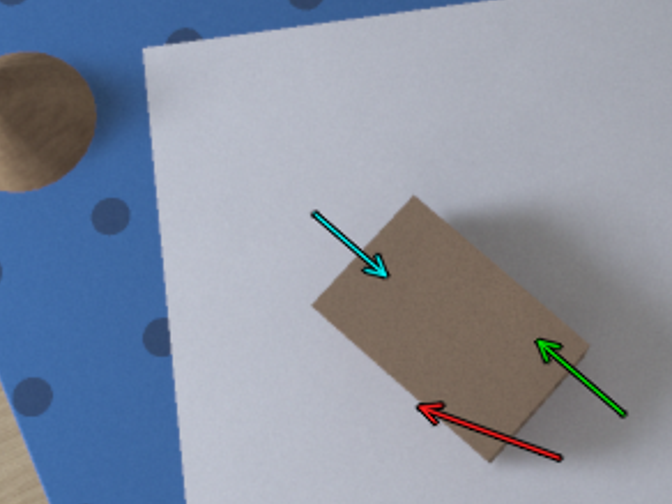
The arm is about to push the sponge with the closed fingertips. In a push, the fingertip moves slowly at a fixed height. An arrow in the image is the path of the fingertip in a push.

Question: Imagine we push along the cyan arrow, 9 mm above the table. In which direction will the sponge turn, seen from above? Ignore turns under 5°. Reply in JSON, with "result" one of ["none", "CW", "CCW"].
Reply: {"result": "none"}
